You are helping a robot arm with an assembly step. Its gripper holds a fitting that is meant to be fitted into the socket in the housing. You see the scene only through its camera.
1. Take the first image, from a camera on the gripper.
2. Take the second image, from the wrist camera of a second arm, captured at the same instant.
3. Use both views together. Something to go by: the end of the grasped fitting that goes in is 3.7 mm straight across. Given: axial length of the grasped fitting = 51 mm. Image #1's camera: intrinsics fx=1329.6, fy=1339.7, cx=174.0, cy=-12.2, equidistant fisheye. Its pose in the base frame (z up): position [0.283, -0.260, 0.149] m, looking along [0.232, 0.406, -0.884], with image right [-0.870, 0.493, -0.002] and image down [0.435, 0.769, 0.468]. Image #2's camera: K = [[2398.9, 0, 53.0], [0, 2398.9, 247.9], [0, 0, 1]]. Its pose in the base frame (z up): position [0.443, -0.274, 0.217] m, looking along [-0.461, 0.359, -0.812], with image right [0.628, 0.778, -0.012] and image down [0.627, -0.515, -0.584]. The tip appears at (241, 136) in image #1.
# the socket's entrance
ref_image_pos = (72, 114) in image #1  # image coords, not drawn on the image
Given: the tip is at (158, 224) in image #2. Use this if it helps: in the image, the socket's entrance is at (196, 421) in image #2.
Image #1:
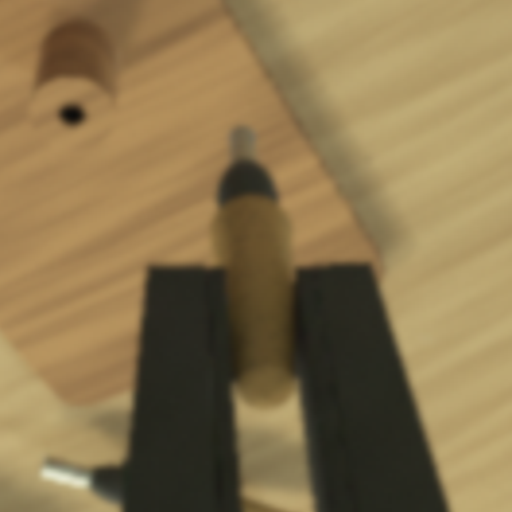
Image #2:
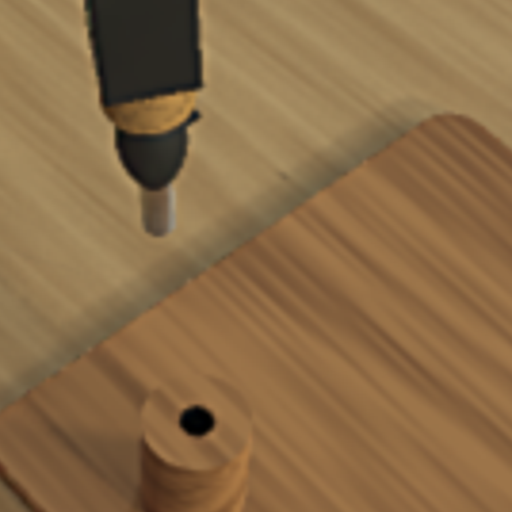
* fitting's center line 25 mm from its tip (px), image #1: (251, 241)
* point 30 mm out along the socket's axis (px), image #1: (55, 253)
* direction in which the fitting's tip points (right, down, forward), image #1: [-0.01, -0.40, 0.92]
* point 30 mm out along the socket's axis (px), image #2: (208, 260)
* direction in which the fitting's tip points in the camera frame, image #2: [0.09, 0.58, 0.81]
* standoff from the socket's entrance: 5.0 mm
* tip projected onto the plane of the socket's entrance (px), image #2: (157, 250)
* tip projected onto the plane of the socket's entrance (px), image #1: (239, 115)
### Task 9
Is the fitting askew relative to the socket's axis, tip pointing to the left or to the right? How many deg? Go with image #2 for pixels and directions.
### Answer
4 degrees right
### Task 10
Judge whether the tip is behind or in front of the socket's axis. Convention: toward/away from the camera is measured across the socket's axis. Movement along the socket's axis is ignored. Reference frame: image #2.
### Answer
behind
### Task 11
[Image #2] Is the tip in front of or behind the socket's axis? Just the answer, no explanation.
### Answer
behind
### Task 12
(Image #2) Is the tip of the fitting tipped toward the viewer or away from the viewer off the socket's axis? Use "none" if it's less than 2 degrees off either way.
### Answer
none
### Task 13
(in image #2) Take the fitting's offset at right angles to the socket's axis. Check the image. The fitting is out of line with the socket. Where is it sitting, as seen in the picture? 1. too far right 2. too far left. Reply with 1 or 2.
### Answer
2
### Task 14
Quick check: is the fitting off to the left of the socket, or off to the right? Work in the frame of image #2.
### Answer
It's off to the left.
